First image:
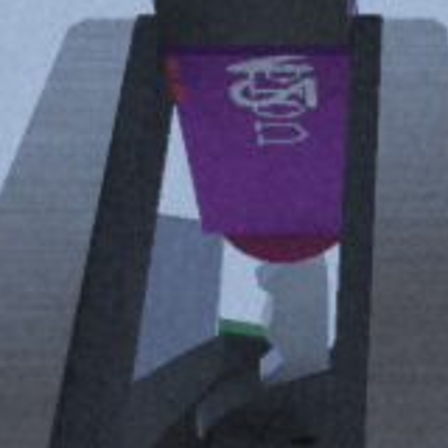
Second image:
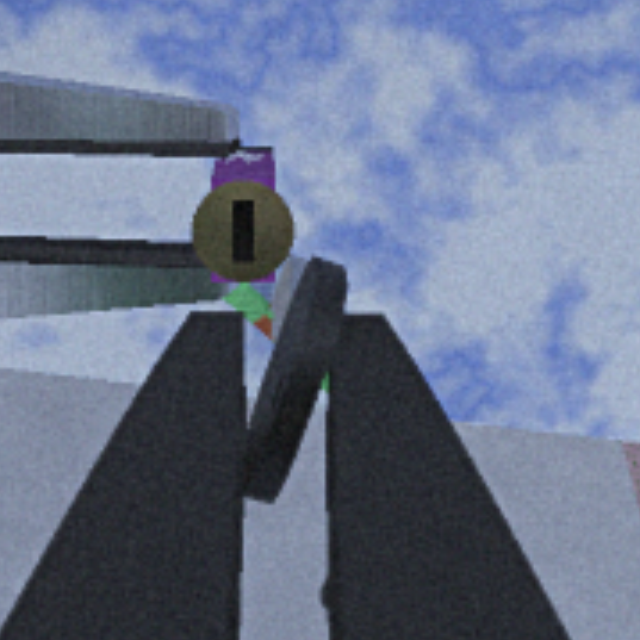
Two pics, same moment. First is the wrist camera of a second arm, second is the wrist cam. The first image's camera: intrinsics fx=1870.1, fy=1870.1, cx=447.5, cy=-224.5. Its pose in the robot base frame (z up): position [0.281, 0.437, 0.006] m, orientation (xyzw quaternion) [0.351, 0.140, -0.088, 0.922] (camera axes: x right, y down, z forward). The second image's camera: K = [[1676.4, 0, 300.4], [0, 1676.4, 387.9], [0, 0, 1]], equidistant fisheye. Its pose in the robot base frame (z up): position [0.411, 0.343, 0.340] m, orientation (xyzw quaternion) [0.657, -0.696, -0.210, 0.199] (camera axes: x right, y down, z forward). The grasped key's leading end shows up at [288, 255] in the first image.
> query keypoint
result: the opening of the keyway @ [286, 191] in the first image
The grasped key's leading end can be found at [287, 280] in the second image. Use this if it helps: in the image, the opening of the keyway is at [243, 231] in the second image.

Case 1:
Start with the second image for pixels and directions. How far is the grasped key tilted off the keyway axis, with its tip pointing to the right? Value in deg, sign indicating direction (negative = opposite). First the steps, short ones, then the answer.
Tip at [287, 280]
30 mm back along its center line: [290, 352]
If it were straight, that would be at [291, 339]
The difference has a component of 1.1 px to the left
At about 10.14 px/mm, that's 1.1 / 10.14 = 0.1 mm
Its back end leans asin(0.1 / 30) = 0° that way
So: 0

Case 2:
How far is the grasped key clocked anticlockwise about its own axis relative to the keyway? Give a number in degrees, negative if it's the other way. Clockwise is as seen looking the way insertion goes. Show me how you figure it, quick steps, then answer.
Across its tip, its midline runs from [279, 277] to [295, 282]
Matched to the keyway, that would run from [278, 280] to [296, 280]
So it's rolled about 19° clockwise
So: -19

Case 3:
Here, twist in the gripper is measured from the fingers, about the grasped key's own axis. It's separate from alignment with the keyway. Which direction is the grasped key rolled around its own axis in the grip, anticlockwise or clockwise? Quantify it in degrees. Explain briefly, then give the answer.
Across its tip, its midline runs from [279, 277] to [295, 282]
Square in the fingers, that would run from [278, 280] to [296, 280]
So it's rolled about 19° clockwise
So: clockwise, 19°

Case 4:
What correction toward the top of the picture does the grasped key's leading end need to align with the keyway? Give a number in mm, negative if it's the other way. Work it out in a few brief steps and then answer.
Tip at [287, 280], keyway at [243, 231]
Gap along the axis ≈ 23.8 mm
Pushed straight in, it lands at [285, 244]
Its miss has a component of 13.2 px toward the bottom of the picture
Scale that way ≈ 7.59 px/mm
Offset = 13.2 / 7.59 = 1.7 mm
So: 1.7

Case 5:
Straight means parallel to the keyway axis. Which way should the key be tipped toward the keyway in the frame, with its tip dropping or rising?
dropping

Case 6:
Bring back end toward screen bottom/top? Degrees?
Toward screen top, 2°

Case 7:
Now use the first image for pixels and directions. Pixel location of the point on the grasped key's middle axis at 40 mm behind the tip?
[296, 413]

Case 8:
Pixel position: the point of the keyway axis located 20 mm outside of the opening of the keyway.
[300, 291]

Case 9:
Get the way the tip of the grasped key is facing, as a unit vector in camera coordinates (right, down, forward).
[0.04, -0.65, -0.76]

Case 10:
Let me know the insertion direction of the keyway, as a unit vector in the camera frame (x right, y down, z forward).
[0.00, -0.64, -0.76]

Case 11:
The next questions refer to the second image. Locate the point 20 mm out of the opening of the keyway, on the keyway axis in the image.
[240, 259]

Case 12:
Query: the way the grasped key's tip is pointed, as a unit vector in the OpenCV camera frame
[-0.02, -0.30, 0.95]

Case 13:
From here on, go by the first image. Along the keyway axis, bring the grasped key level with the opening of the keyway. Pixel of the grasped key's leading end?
[271, 135]

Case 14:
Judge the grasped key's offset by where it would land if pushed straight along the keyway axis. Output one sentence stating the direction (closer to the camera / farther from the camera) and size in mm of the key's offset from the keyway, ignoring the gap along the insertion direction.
The key is 5.7 mm farther from the camera.
